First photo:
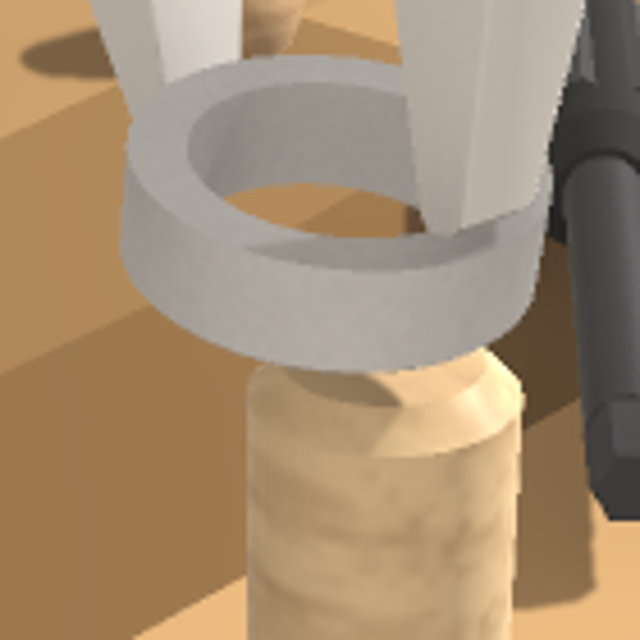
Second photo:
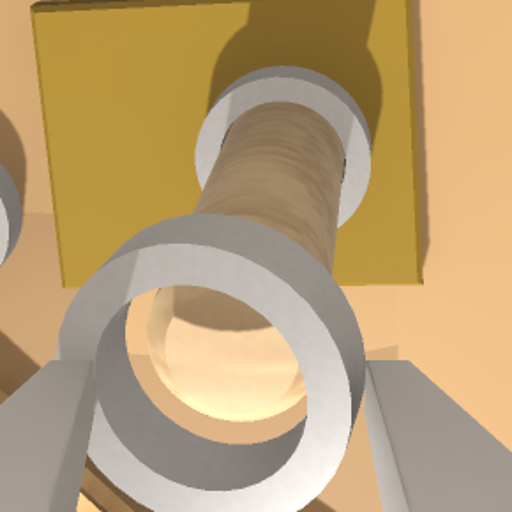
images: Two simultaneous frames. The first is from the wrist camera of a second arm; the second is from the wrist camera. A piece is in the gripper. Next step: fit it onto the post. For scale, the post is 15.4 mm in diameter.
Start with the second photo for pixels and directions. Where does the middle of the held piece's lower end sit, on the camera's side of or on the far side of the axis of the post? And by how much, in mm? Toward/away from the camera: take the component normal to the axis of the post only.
Camera's side, 4.0 mm
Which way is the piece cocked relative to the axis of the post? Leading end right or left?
Right
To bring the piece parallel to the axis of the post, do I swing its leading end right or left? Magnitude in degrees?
Left, 9°
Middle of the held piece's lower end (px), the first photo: (327, 260)
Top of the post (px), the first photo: (384, 359)
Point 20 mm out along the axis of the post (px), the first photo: (393, 2)
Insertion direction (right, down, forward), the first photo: [0.01, 0.81, 0.58]
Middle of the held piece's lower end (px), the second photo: (222, 349)
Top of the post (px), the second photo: (231, 351)
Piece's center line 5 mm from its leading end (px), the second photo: (202, 382)
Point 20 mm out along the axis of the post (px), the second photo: (190, 503)
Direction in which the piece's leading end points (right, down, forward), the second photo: [0.28, -0.21, 0.94]
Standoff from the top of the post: 6.9 mm
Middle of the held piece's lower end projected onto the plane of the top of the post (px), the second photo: (234, 307)
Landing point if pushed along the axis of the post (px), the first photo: (326, 379)
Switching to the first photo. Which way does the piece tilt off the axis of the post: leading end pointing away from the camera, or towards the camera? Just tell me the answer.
Away
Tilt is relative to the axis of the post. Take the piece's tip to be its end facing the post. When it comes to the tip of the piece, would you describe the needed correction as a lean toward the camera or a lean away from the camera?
Toward
